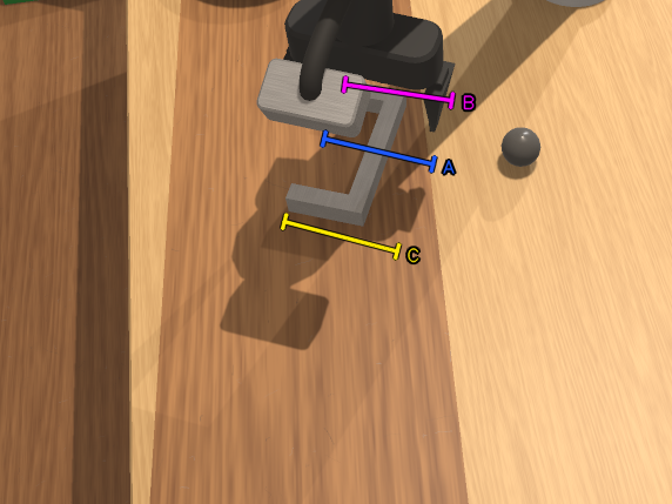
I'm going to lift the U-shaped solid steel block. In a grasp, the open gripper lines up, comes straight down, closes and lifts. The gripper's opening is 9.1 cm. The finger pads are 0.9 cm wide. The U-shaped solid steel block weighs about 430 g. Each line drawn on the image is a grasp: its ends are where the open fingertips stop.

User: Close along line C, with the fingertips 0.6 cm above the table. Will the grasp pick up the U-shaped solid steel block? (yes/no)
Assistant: no
